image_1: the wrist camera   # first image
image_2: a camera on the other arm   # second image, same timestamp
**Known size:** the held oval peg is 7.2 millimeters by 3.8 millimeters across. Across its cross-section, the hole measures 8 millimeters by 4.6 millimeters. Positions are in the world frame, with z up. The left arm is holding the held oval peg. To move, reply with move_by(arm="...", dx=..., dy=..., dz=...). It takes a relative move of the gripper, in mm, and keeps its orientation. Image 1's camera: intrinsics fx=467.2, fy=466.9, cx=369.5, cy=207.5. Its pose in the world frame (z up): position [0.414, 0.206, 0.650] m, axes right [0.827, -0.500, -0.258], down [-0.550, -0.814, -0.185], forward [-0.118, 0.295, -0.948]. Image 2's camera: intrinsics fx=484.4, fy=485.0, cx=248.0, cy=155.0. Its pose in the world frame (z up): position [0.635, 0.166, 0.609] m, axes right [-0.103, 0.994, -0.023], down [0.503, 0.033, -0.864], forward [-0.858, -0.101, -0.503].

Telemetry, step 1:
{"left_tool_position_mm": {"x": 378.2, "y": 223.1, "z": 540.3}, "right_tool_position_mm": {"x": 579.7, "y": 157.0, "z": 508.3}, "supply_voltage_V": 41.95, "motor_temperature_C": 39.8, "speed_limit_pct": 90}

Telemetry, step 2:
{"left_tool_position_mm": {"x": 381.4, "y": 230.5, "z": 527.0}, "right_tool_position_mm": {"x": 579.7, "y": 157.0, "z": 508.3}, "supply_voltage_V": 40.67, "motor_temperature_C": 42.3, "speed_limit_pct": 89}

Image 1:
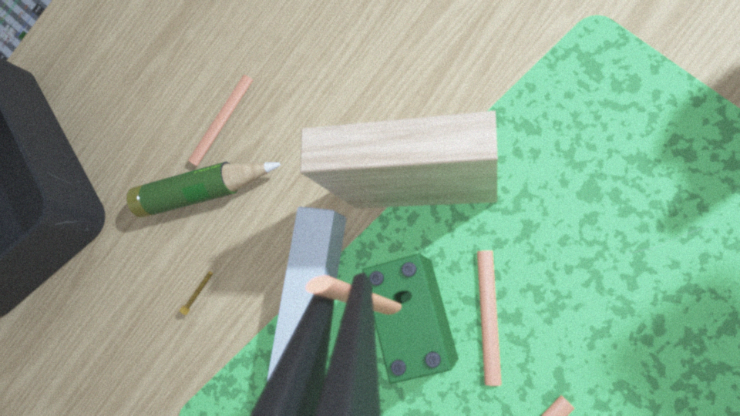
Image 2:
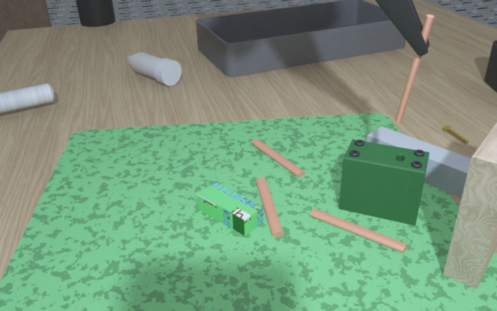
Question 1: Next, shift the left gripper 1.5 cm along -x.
move_by(arm="left", dx=-15.0, dy=0.0, dz=0.0)
